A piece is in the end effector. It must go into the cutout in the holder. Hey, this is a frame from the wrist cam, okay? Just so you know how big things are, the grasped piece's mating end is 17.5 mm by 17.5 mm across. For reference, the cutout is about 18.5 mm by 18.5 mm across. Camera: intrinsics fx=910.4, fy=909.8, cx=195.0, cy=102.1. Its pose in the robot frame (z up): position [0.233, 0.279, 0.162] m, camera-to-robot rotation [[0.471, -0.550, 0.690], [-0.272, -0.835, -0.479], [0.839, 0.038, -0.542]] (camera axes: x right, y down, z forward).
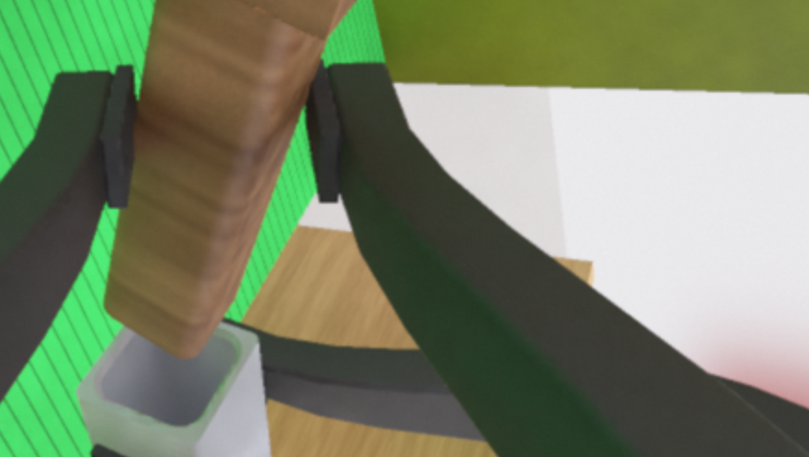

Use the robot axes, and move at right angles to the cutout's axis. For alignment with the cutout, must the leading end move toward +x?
No

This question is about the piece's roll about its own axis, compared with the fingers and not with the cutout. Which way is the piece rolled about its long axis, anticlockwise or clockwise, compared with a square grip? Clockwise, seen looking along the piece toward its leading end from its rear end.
Clockwise

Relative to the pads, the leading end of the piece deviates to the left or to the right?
Left

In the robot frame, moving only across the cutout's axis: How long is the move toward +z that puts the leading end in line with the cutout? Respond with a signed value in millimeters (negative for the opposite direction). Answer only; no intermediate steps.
0

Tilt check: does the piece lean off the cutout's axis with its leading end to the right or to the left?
Left

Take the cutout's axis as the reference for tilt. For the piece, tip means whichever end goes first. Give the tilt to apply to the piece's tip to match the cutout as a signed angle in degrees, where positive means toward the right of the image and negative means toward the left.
+14°

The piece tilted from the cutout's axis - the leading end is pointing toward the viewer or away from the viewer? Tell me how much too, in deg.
Away, 12 degrees

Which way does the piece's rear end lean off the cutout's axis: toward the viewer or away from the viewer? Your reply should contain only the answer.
Toward

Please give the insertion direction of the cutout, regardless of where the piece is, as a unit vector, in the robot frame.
[0.00, -0.98, -0.19]

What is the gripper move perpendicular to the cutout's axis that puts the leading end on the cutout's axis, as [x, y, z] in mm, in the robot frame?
[-4.1, -0.1, 0.4]

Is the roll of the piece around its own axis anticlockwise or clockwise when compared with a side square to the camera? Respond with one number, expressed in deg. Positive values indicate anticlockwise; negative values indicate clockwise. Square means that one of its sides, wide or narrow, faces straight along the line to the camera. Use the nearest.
-18

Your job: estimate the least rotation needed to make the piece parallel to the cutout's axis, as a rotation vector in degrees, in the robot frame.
[-19, 0, -1]

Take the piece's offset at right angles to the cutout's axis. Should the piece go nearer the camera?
Yes

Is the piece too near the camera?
No

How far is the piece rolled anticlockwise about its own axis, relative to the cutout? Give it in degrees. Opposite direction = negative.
-1
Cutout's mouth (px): x=168, y=364
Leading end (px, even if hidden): x=169, y=300
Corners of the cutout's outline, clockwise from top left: x=149, y=308, x=243, y=341, x=190, y=429, x=90, y=388
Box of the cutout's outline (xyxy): [90, 308, 243, 429]
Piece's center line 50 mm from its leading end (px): x=229, y=75
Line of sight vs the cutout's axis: 40 degrees
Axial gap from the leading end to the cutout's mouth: 11 mm
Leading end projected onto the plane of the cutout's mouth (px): x=178, y=345
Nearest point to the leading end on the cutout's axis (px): x=159, y=319
